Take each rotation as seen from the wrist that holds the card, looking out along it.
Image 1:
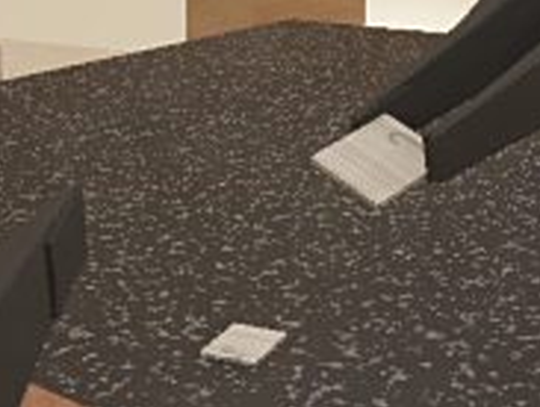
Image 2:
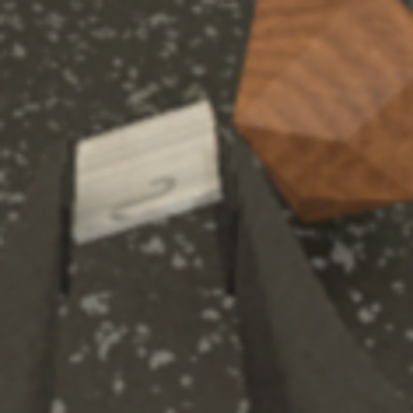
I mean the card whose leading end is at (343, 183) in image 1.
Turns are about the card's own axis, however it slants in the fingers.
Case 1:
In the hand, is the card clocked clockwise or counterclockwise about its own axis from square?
Counterclockwise
